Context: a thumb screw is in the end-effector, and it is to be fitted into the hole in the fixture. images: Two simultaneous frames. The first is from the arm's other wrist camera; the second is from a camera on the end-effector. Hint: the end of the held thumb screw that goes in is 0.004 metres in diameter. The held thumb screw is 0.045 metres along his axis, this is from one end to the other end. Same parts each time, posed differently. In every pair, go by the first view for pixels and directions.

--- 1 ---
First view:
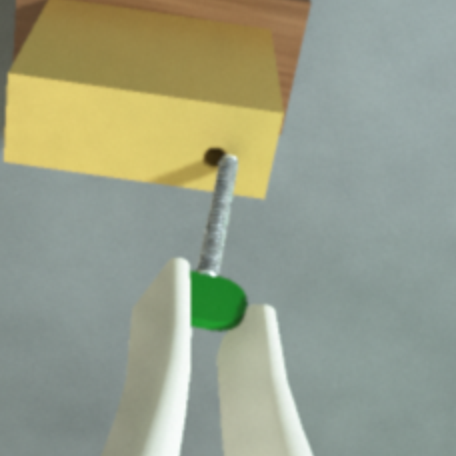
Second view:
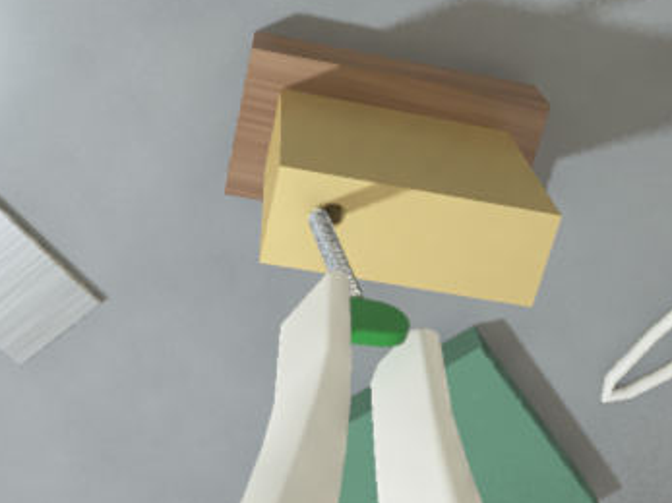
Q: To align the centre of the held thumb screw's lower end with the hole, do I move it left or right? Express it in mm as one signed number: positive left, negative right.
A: 2.9

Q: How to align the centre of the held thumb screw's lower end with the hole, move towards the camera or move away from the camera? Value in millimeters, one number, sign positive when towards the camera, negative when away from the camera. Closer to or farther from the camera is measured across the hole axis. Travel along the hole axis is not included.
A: 0.1

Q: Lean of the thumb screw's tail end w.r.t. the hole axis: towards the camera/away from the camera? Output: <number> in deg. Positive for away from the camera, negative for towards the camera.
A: 4
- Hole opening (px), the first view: (215, 158)

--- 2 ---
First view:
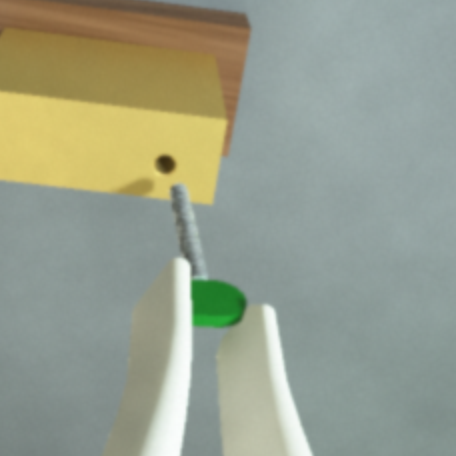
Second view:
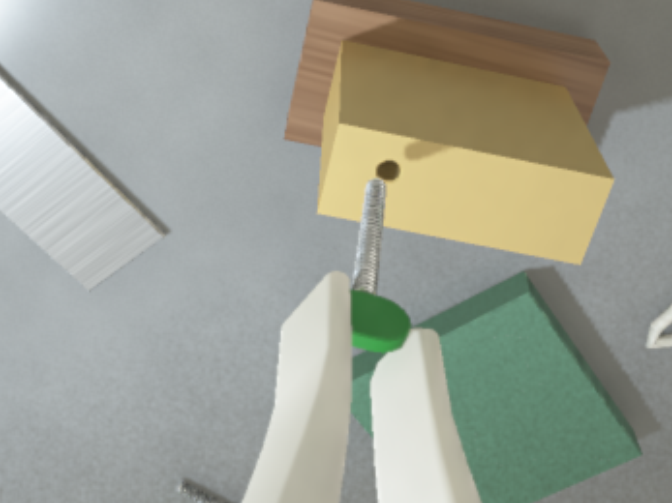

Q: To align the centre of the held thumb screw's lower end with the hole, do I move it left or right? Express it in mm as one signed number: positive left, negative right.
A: 2.8

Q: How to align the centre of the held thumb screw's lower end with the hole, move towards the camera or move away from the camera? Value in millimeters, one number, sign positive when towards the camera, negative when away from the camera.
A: 1.6

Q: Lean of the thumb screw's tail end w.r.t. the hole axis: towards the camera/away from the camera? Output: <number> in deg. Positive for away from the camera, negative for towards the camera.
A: 0
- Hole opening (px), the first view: (164, 165)

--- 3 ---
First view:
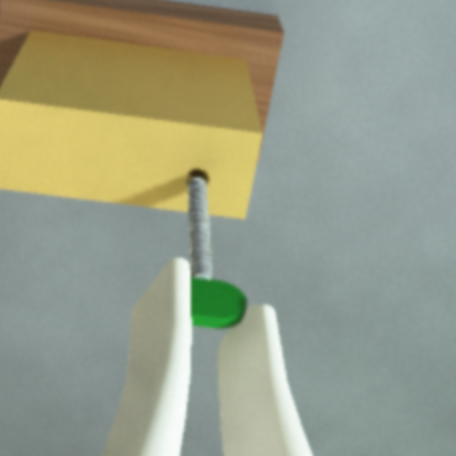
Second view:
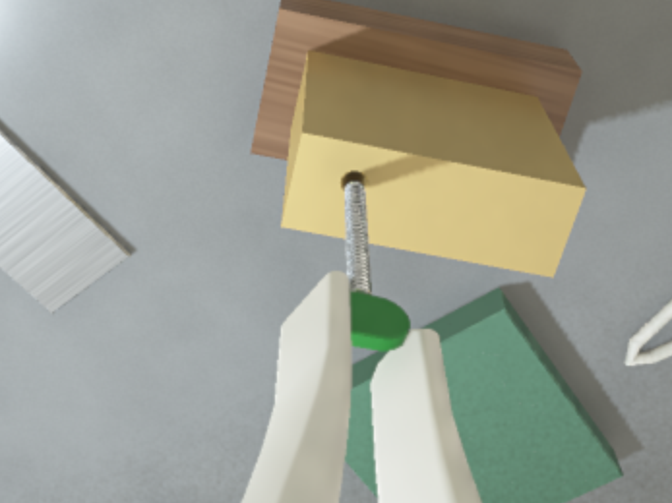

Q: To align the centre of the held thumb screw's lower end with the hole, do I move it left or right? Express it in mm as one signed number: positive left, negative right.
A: 0.0

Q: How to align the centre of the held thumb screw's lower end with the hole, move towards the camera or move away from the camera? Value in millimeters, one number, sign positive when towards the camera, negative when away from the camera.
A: 0.0

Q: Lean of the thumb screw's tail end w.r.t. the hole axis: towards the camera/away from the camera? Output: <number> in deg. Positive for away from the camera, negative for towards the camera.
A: 0
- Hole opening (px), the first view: (196, 179)

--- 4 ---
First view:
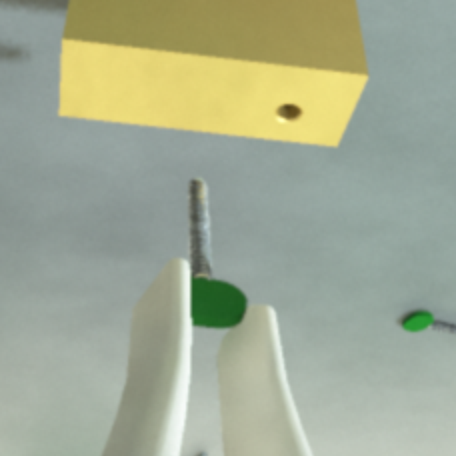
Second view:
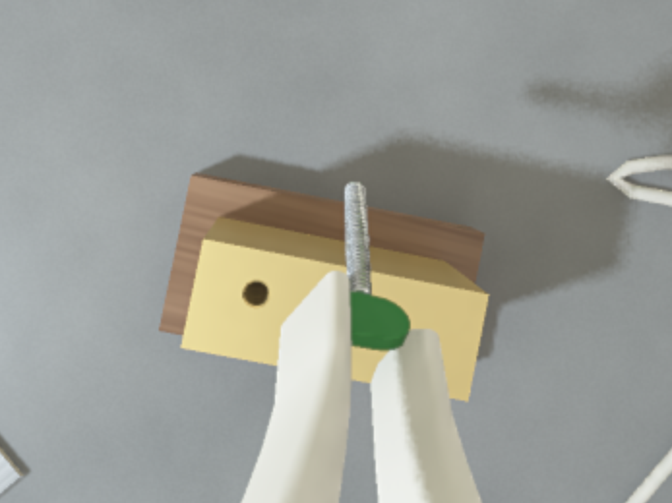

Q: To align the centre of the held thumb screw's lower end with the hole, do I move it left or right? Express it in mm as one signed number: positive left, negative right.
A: -18.5

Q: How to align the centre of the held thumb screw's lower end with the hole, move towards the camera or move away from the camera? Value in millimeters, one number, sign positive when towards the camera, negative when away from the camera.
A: 19.6

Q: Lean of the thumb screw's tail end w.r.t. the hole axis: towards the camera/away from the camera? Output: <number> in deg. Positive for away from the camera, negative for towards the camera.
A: -25
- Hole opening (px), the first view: (288, 113)

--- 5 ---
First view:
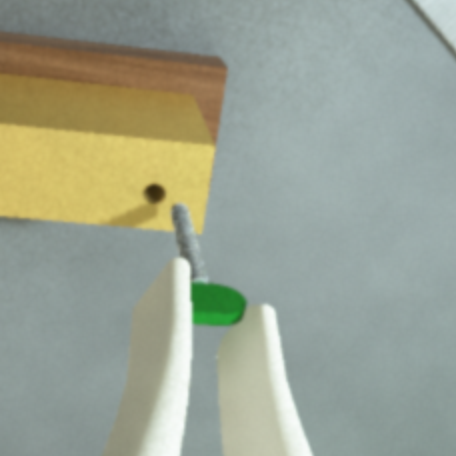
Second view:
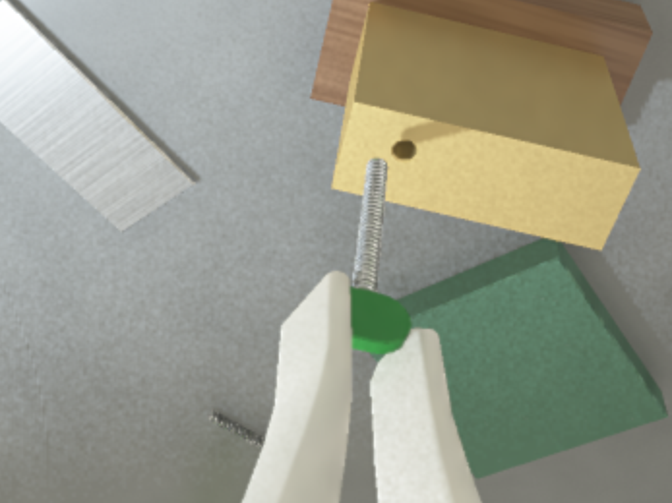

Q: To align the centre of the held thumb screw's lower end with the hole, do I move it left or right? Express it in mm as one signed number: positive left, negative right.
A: 4.7

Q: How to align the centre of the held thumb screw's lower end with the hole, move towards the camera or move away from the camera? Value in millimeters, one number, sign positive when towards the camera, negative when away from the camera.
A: 2.0

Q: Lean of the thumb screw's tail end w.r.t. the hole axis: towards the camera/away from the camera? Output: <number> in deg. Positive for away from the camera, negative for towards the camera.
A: 0
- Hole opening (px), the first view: (153, 194)
